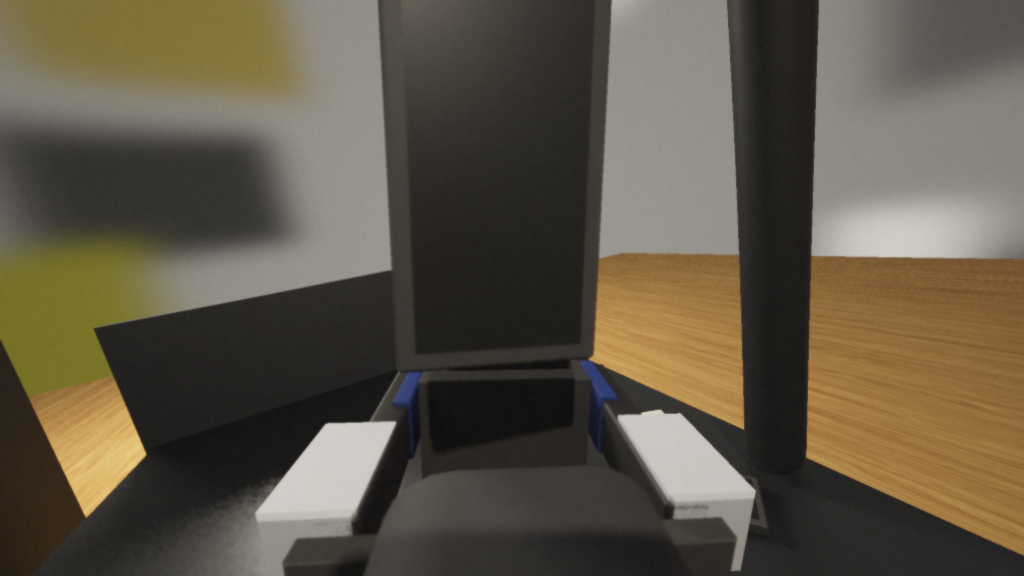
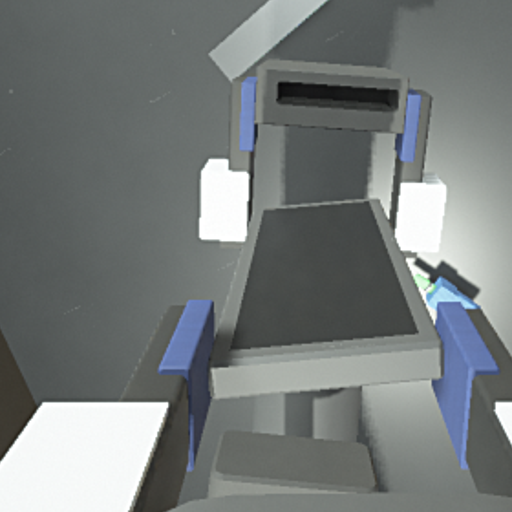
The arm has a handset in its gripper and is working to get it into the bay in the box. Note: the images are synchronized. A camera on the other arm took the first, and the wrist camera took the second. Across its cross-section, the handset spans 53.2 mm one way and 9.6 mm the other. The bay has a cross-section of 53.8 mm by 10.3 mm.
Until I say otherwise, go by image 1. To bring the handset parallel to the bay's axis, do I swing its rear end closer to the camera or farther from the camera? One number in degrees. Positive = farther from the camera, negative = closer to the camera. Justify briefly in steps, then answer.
If it were straight, the handset would be seen about 68° from end-on
It's seen about 68° from end-on
Its rear end leans 68 - 68 = 0°
So: 0
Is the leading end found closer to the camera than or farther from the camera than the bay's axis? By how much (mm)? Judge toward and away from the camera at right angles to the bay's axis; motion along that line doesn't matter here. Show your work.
Leading end at (499, 360), bay at (510, 365)
Gap along the axis ≈ 21.0 mm
Pushed straight in, it lands at (498, 430)
Its miss has a component of 62.4 px closer to the camera
Scale that way ≈ 1.31 px/mm
Offset = 62.4 / 1.31 = 47.6 mm
So: closer, 47.6 mm
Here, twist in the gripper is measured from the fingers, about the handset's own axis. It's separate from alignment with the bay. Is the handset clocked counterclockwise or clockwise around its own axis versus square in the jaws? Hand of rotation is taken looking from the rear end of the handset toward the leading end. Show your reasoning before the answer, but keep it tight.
Across its leading end, its midline runs from (403, 367) to (584, 354)
Square in the fingers, that would run from (404, 363) to (587, 357)
So it's rolled about 6° counterclockwise
So: counterclockwise
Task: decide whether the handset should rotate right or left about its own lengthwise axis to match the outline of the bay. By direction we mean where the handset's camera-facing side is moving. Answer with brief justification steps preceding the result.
Across its leading end, its midline runs from (403, 367) to (584, 354)
Matched to the bay, that would run from (405, 362) to (589, 359)
So it's rolled about 9° right
So: left
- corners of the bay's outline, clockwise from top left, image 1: (448, 361), (569, 359), (575, 368), (445, 371)
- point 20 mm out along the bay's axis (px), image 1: (511, 319)
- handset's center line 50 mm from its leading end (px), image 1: (499, 172)
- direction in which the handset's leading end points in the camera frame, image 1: [-0.01, 0.99, 0.16]
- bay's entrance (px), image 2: (338, 97)
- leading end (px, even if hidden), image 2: (317, 213)
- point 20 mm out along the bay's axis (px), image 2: (340, 102)
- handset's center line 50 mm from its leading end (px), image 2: (319, 255)
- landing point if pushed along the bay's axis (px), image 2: (316, 199)
